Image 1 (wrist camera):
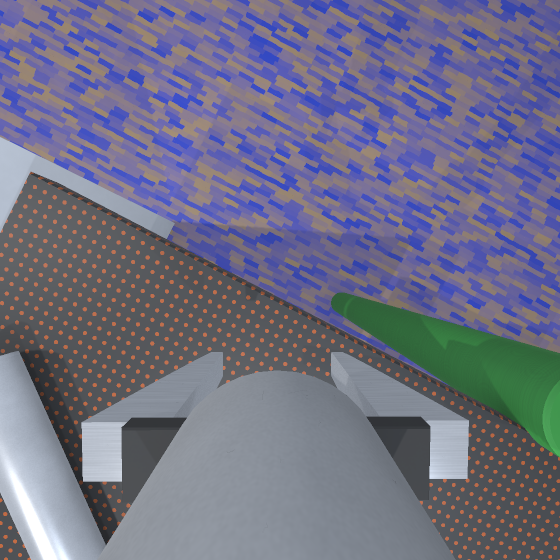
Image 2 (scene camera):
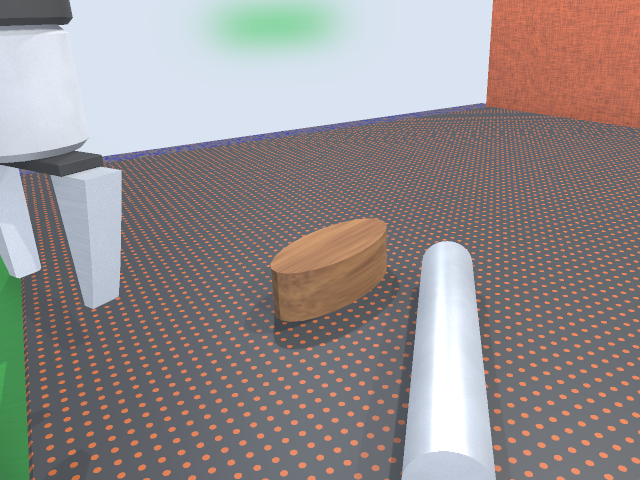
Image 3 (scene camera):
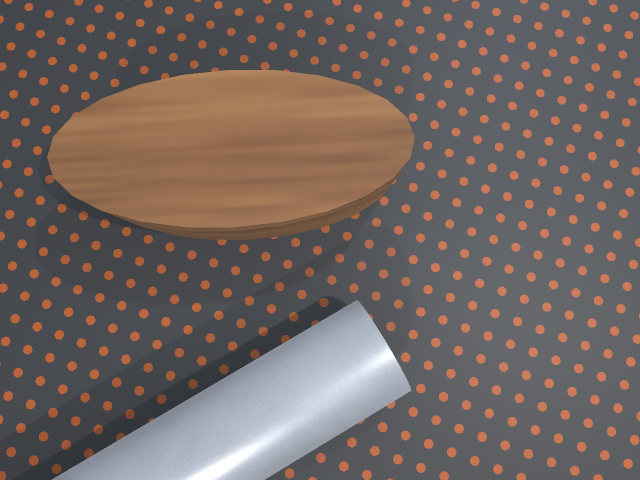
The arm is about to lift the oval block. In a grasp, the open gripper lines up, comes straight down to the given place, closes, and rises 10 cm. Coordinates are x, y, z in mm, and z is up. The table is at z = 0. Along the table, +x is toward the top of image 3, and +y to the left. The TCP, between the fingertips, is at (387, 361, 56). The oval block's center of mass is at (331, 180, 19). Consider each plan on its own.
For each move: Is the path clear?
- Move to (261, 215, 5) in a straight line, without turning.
No.
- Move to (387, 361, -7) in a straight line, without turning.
No.
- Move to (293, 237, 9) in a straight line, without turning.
No.
